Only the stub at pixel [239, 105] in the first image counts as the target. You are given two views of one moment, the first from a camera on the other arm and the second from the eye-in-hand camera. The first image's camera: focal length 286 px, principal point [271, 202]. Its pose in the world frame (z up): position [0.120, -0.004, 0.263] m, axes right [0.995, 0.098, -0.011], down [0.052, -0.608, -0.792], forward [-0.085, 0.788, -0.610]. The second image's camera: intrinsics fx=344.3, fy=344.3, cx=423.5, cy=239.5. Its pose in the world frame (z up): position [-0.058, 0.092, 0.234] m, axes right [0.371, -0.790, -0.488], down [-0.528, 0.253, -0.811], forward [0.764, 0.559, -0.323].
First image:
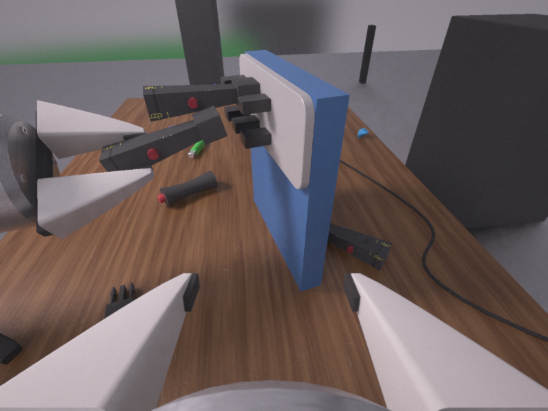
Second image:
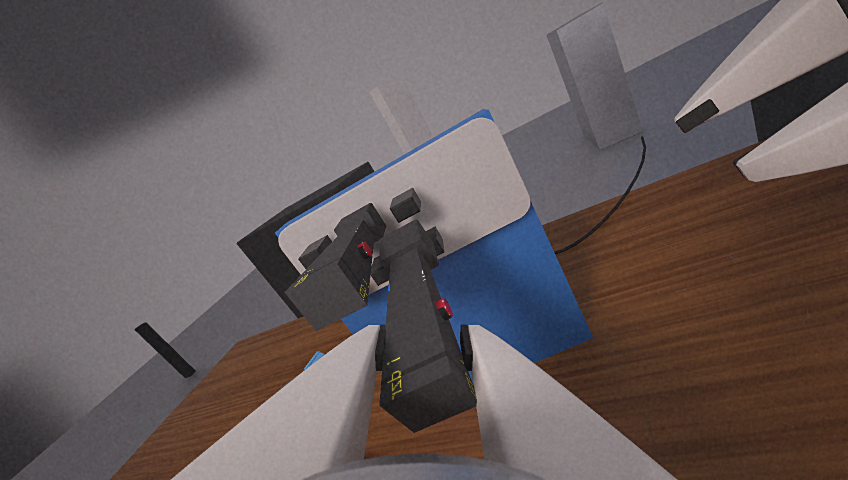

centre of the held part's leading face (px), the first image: [220, 120]
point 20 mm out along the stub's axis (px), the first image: [211, 109]
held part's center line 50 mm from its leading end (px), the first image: [154, 147]
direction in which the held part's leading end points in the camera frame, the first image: [0.91, -0.40, 0.11]
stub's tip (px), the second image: [404, 210]
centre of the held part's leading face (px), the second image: [406, 241]
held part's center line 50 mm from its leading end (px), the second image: [418, 319]
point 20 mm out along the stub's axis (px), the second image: [402, 223]
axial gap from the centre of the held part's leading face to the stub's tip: 13.7 mm
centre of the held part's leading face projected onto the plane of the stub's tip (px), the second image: [407, 231]
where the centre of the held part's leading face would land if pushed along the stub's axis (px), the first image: [239, 118]
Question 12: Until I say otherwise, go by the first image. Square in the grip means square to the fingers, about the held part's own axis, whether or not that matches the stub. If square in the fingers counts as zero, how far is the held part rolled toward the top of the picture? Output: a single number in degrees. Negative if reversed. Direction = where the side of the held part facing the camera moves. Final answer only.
29
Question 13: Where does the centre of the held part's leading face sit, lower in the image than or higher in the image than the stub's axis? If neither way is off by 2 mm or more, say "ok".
lower
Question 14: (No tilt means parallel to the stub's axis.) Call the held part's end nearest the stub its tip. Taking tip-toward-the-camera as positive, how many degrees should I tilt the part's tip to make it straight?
-4 degrees
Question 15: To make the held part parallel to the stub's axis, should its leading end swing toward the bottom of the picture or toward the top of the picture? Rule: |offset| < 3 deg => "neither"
down
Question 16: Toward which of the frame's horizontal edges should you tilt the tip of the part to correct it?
Toward the bottom edge
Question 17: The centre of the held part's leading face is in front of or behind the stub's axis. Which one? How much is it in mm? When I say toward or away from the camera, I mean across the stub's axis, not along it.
behind, 7.8 mm
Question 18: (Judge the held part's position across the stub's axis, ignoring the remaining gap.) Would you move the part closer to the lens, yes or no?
Yes
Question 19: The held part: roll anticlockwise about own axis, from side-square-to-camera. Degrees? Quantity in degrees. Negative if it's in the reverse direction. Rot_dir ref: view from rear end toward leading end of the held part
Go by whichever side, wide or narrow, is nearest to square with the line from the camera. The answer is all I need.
-22
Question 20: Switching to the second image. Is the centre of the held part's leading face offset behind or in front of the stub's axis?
behind
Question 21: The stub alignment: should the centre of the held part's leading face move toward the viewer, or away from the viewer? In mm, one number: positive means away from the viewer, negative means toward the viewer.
-10.9
